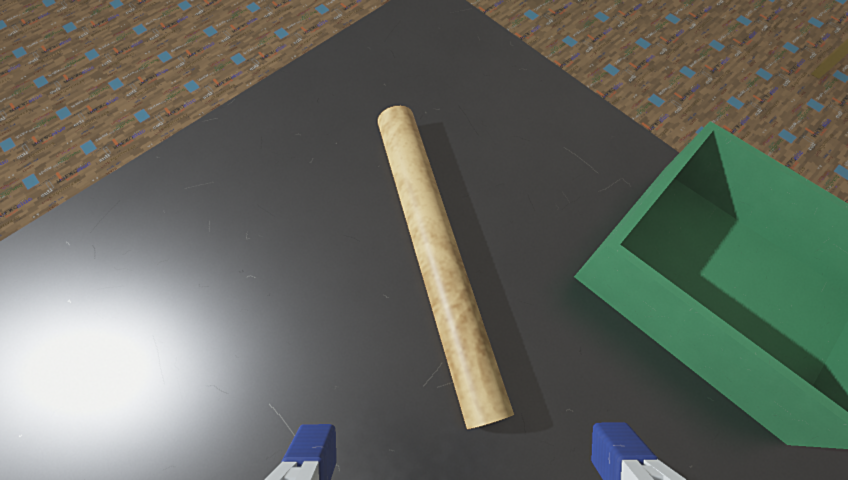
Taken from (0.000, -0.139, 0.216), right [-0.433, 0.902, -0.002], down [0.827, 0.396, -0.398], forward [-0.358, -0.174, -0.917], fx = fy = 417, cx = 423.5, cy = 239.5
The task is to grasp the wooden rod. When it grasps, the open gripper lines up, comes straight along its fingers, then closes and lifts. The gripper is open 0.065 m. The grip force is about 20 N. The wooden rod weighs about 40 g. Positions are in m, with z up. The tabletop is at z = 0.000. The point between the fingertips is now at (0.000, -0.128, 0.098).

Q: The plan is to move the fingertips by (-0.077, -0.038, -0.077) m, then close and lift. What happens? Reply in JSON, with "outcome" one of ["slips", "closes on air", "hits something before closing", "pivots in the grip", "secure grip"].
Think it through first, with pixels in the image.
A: Open fingertips: (378, 248) and (506, 247)
Their height above the table: 0.021 m
Way in: clear.
The fingers overlap it by 0.004 m from their tips.
They meet a corner or a slope.
That's too steep for friction to hold.
Answer: {"outcome": "slips"}

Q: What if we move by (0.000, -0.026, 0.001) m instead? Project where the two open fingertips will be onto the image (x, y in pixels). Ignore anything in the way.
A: (250, 397) and (498, 396)

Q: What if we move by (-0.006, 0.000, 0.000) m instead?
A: (348, 419) and (598, 418)

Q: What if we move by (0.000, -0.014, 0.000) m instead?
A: (291, 419) and (540, 417)

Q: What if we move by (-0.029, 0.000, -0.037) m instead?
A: (397, 357) and (577, 356)

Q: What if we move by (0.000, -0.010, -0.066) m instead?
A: (346, 423) and (506, 422)

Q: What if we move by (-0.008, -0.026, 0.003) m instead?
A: (264, 368) and (509, 367)
